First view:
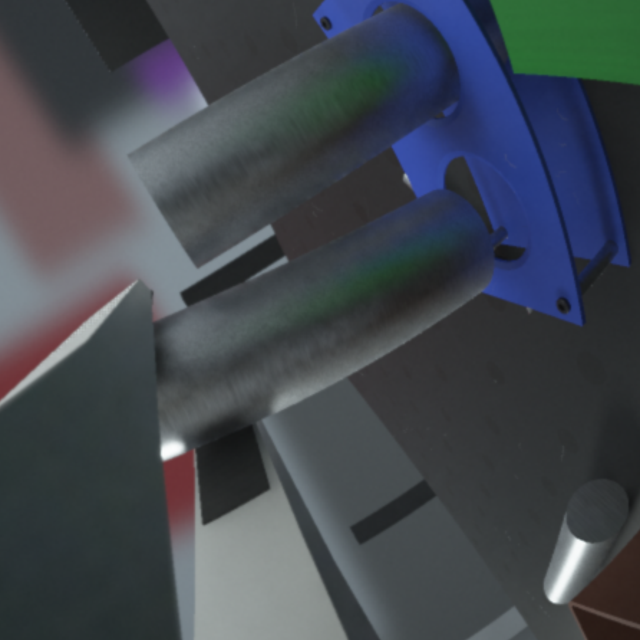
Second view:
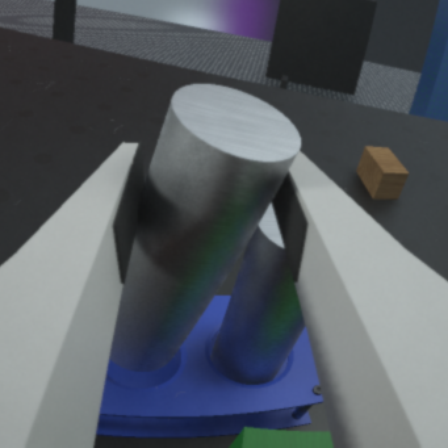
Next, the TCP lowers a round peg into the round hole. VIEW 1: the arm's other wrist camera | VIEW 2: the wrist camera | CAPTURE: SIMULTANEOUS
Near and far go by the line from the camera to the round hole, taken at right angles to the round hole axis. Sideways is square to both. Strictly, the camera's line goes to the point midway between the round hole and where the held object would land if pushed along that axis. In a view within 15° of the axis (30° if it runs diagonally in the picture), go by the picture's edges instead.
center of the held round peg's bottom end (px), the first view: (453, 242)
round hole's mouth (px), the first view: (481, 212)
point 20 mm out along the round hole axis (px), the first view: (433, 251)
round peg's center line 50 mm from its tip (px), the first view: (297, 329)
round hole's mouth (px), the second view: (139, 351)
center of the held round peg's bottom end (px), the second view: (137, 337)
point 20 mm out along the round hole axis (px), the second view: (142, 326)
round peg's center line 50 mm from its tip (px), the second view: (173, 263)
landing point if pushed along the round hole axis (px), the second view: (136, 353)
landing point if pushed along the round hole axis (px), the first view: (485, 216)

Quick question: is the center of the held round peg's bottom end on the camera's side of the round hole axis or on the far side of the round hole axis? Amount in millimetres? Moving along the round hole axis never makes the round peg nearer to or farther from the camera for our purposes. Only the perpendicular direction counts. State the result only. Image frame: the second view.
camera's side, 1.1 mm

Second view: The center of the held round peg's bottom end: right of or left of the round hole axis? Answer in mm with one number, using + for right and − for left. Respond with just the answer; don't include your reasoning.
-1.2

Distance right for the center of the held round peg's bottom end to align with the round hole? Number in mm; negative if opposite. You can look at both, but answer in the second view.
1.2

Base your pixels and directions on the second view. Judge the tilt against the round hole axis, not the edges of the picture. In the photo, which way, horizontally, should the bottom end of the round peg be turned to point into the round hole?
Right

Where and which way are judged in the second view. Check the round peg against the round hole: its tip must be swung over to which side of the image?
Right

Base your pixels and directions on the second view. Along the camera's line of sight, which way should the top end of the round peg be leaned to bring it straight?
Away from the camera

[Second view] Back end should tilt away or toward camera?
away
